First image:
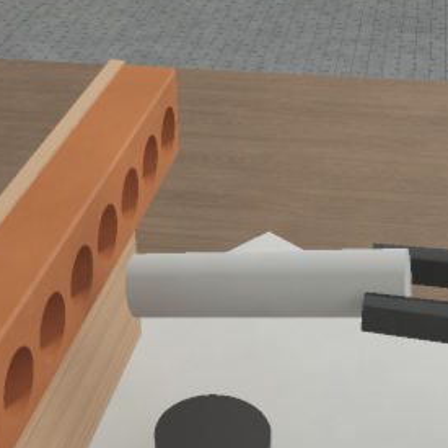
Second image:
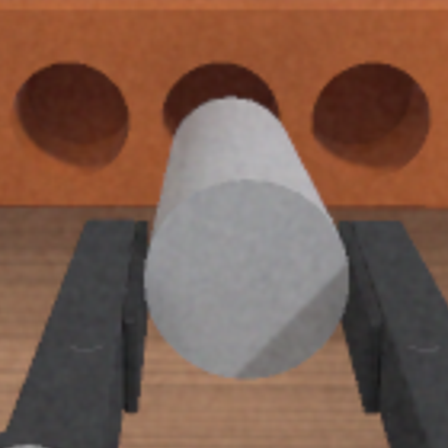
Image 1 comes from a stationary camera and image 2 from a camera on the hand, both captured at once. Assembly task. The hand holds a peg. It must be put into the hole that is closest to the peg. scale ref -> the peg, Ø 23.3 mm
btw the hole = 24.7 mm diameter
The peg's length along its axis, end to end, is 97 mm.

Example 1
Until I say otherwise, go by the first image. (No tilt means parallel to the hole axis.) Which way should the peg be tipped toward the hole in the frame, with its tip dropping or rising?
rising
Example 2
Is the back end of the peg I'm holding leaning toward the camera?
Yes.
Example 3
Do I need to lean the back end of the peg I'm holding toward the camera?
No.
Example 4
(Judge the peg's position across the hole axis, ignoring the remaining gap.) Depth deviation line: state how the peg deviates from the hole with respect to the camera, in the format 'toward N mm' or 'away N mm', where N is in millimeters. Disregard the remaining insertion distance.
away 2.6 mm
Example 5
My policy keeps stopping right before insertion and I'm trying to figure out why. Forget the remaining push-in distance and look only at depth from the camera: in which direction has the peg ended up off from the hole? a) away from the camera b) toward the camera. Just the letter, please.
a
